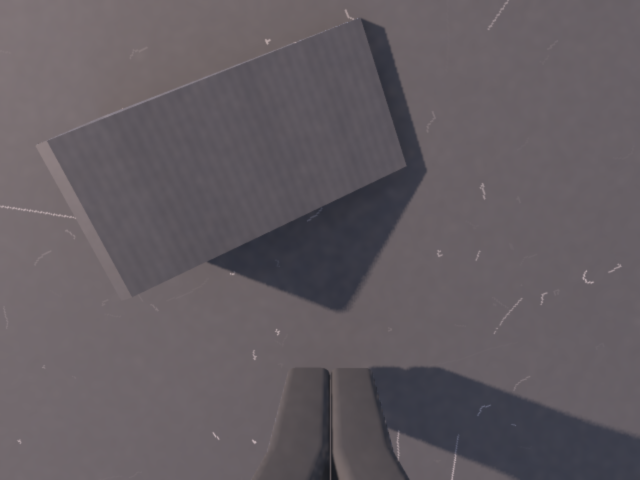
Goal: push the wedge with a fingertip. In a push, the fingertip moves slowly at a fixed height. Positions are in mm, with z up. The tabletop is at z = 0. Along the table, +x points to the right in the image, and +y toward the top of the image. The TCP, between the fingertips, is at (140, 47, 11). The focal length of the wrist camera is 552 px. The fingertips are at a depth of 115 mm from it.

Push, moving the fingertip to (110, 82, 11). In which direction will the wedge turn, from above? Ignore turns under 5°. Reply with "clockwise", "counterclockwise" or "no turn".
clockwise
